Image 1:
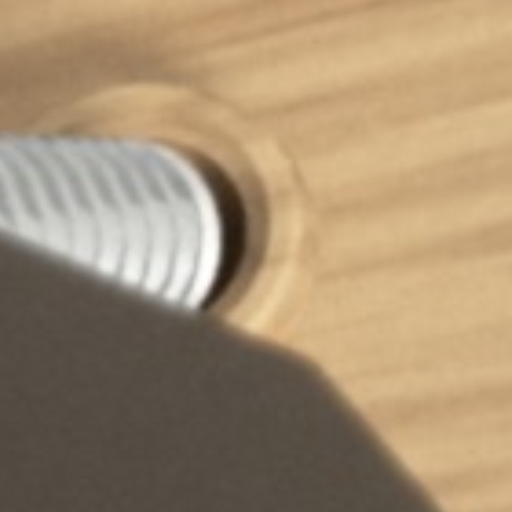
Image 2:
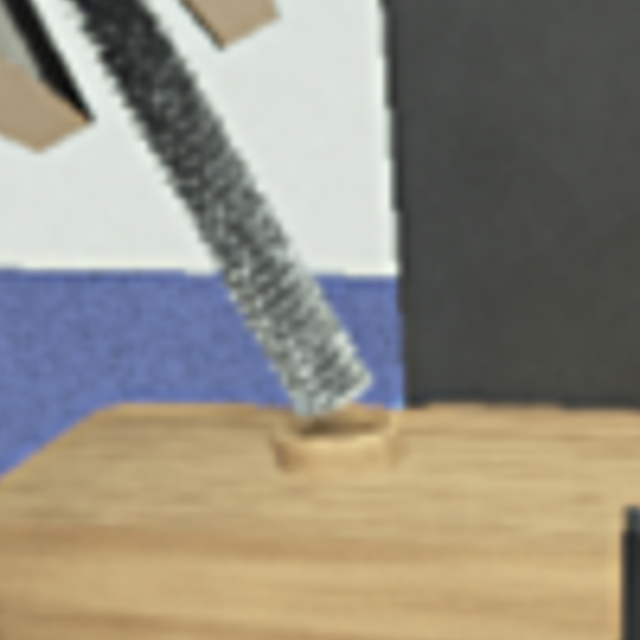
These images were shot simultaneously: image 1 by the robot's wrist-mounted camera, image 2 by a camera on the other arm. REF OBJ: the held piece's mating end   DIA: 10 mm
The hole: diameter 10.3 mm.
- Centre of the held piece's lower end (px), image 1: (135, 238)
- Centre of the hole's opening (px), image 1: (133, 228)
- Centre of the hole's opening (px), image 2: (337, 422)
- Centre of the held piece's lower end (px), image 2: (336, 398)
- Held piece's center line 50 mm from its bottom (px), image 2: (120, 24)
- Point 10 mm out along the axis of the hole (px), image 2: (331, 341)
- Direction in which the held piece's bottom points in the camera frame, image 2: [0.48, 0.83, 0.28]
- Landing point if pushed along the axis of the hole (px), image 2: (338, 427)
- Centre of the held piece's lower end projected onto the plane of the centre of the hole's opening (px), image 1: (154, 257)
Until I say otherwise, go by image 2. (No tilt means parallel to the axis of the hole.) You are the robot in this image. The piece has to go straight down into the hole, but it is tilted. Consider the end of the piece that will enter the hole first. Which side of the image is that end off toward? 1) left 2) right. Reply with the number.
2
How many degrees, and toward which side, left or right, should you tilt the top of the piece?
25 degrees, right
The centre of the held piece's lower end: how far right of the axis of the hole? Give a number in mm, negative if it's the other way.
0.1
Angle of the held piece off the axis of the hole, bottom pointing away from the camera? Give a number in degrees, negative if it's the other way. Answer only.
0
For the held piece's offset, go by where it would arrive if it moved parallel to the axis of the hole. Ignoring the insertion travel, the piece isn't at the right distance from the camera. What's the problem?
It's too close to the camera.
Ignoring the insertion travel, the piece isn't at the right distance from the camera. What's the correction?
Move it farther from the camera.
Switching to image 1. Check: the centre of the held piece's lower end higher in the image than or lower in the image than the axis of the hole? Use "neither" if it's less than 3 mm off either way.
neither
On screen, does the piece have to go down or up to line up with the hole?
Up
